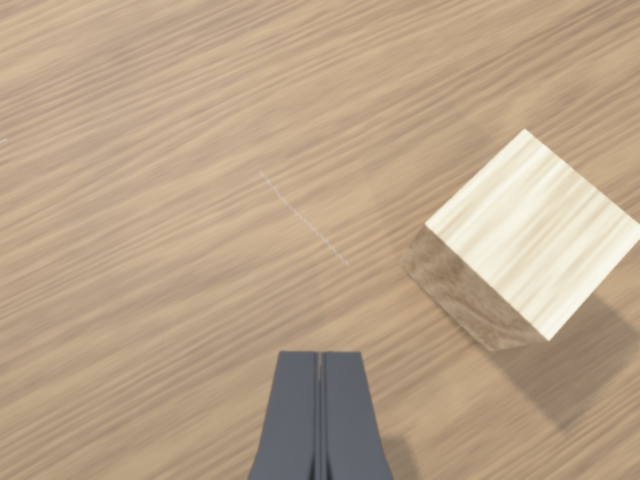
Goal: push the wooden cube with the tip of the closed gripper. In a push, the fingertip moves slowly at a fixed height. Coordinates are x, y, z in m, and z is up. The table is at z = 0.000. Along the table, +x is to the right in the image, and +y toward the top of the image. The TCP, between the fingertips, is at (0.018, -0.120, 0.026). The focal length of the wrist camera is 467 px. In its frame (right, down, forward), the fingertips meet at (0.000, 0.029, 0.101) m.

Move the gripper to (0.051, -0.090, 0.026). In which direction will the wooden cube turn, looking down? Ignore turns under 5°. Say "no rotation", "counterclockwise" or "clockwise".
clockwise
